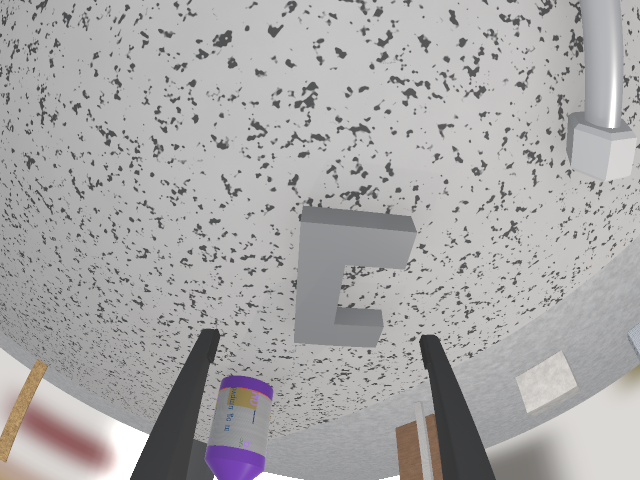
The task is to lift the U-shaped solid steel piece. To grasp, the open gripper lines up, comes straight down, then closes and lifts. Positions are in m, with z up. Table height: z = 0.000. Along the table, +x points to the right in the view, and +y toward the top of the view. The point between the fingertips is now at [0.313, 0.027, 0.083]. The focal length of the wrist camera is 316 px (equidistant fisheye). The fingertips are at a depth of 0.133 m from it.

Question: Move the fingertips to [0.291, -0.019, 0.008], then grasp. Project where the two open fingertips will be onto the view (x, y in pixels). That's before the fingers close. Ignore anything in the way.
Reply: [230, 284] and [355, 288]

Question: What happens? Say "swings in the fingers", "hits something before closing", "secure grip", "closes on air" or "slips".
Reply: secure grip

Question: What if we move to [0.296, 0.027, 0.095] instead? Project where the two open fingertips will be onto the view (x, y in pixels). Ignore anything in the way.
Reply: [178, 349] and [385, 361]

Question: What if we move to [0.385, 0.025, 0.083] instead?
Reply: [381, 340] and [544, 329]

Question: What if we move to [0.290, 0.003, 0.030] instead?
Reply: [215, 284] and [359, 289]

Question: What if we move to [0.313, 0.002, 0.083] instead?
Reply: [231, 361] and [408, 366]

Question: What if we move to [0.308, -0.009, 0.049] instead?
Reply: [239, 320] and [389, 325]

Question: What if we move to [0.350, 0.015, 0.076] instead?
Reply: [304, 340] and [479, 336]

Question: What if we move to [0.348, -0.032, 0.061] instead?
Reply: [305, 361] and [444, 359]

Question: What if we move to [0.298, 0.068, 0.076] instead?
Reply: [168, 249] and [402, 256]
